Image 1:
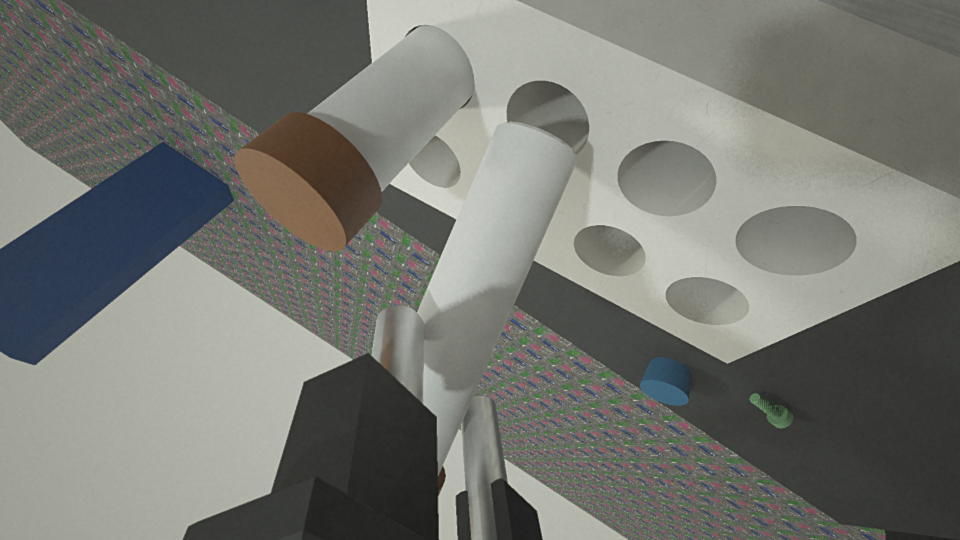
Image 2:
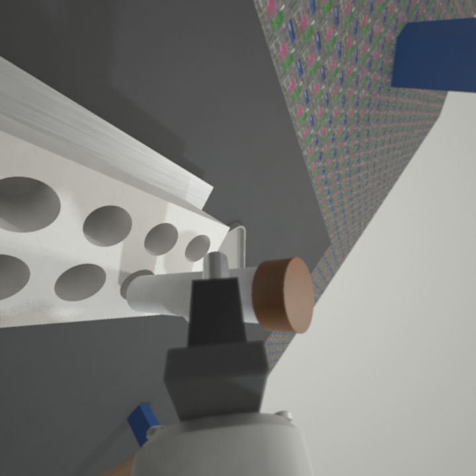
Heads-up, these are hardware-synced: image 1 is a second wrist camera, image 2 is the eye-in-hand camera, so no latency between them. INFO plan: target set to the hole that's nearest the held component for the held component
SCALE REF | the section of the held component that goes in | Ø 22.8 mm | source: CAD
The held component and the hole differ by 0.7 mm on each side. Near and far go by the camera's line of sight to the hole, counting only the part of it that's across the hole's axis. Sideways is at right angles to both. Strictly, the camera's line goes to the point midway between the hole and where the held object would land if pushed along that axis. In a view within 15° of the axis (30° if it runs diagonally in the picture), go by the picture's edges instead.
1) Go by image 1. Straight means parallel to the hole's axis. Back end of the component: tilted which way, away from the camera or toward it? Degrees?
Away from the camera, 33°
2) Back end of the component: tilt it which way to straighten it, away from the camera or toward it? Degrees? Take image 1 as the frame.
Toward the camera, 33°
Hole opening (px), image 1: (546, 124)
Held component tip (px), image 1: (537, 141)
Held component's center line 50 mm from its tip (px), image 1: (461, 316)
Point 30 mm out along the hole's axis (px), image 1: (496, 193)
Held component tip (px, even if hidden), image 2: (142, 293)
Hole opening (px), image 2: (138, 285)
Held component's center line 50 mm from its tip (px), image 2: (196, 293)
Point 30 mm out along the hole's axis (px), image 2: (161, 313)
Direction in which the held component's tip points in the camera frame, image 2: [-0.80, 0.14, 0.59]
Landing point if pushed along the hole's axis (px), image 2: (136, 286)
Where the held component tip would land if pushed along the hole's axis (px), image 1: (550, 123)
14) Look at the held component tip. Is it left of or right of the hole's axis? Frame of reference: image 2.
Left
